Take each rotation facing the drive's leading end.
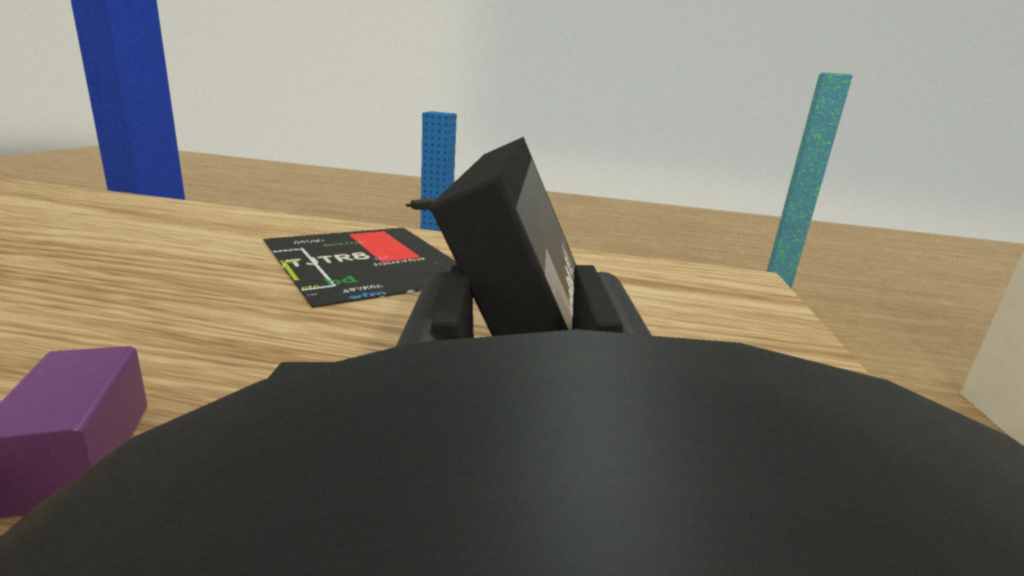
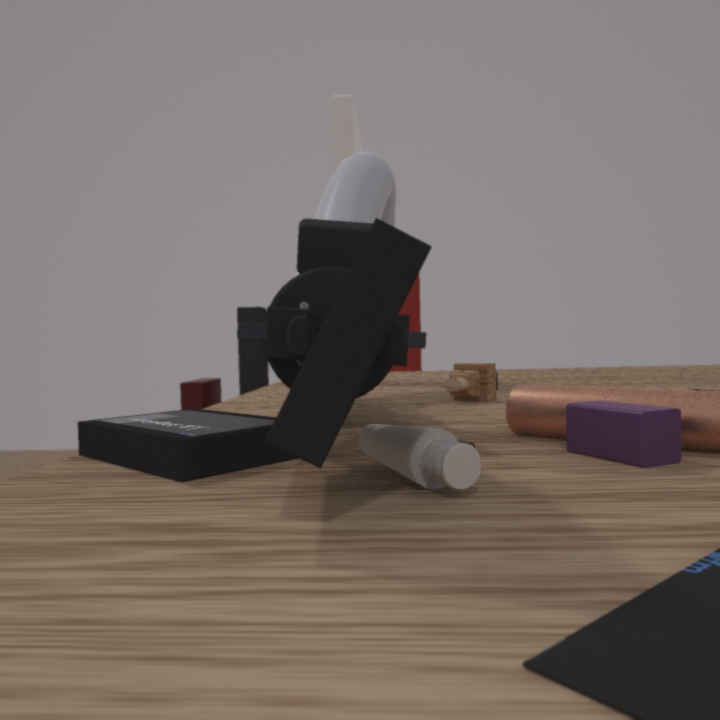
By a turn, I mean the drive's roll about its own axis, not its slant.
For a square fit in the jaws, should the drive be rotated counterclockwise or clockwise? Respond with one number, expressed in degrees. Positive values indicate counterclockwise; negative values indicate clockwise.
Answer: +24
